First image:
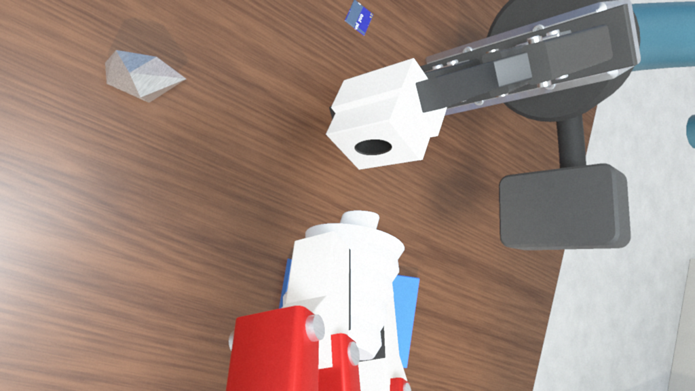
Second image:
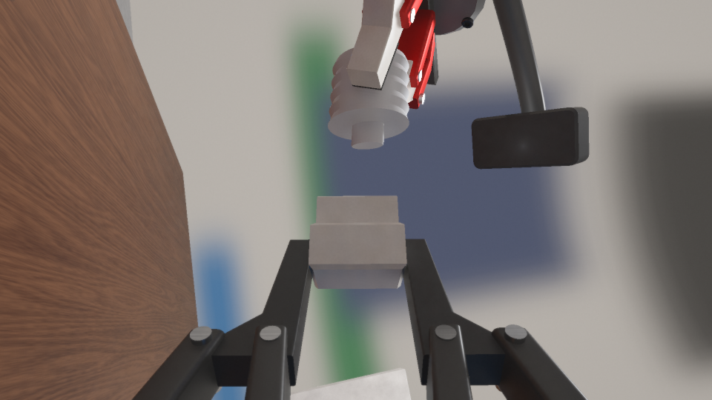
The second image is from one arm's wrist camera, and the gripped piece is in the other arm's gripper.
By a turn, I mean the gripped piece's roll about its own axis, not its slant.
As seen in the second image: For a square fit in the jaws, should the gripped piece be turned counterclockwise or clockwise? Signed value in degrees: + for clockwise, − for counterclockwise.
0
